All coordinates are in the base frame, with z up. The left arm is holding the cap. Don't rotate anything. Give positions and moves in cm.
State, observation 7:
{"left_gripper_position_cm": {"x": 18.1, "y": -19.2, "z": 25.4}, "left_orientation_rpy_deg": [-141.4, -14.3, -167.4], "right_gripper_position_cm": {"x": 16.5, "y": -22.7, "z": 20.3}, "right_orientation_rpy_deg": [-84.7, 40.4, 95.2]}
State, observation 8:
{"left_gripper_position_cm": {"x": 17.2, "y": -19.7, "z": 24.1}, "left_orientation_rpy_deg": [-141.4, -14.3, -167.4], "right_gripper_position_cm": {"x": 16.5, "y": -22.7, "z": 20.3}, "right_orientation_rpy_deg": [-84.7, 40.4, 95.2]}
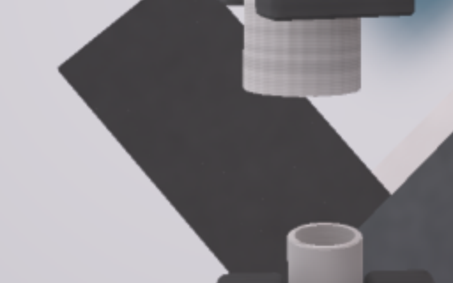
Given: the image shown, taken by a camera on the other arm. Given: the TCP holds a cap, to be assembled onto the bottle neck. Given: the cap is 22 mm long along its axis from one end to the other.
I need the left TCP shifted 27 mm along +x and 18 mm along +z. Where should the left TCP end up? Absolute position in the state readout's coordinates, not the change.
{"x": 19.9, "y": -19.7, "z": 25.9}
